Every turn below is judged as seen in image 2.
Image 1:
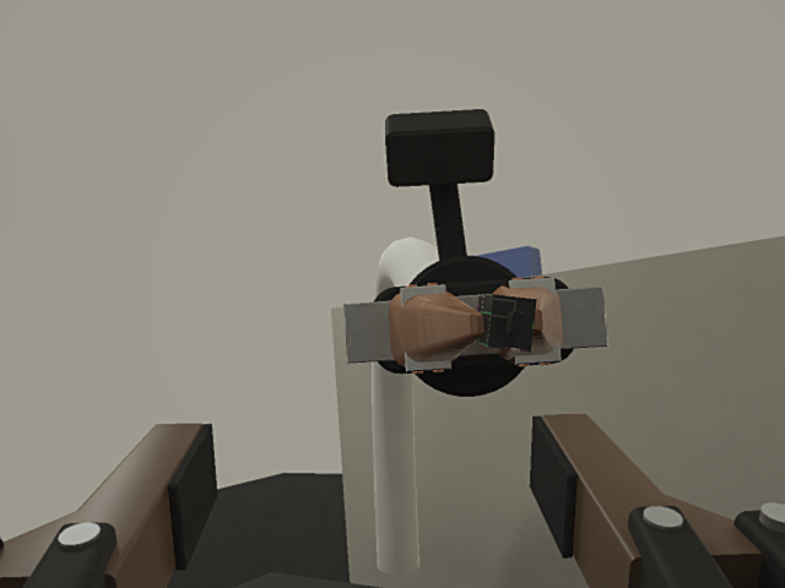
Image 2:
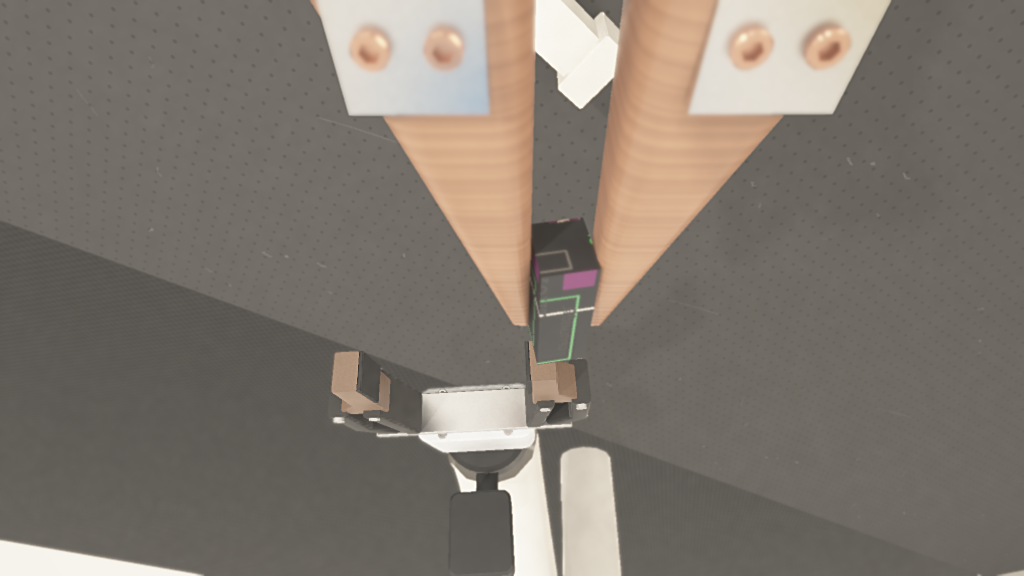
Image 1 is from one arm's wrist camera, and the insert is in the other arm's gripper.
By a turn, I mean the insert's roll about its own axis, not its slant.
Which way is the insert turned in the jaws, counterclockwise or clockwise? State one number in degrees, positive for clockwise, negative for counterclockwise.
-11

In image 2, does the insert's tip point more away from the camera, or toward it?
away
